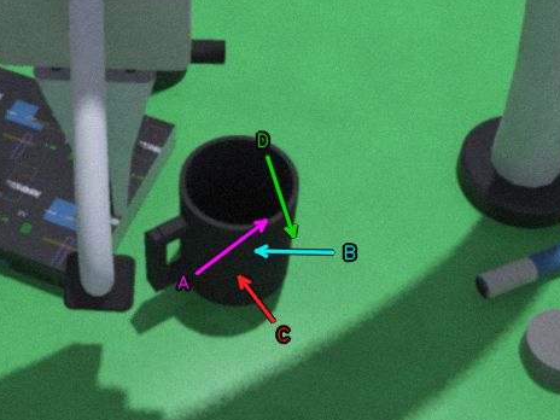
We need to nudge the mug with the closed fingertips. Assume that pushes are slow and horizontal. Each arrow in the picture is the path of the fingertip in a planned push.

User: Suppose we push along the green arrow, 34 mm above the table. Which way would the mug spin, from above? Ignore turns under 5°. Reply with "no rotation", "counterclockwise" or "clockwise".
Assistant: clockwise
